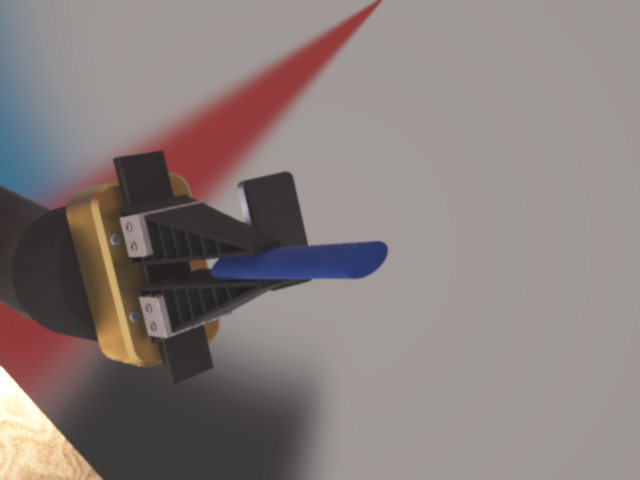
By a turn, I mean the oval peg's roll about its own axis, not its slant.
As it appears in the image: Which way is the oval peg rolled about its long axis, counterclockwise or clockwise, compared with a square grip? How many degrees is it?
9.3° counterclockwise
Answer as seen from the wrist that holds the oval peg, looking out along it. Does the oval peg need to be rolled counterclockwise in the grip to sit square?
yes
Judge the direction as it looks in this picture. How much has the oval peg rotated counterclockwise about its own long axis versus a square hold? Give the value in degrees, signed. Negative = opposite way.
9.3
